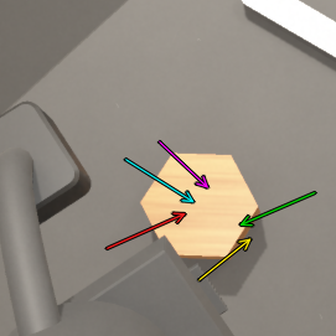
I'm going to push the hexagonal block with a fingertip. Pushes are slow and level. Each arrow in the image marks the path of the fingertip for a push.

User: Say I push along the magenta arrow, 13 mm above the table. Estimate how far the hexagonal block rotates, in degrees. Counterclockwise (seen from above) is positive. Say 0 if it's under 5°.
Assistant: -22
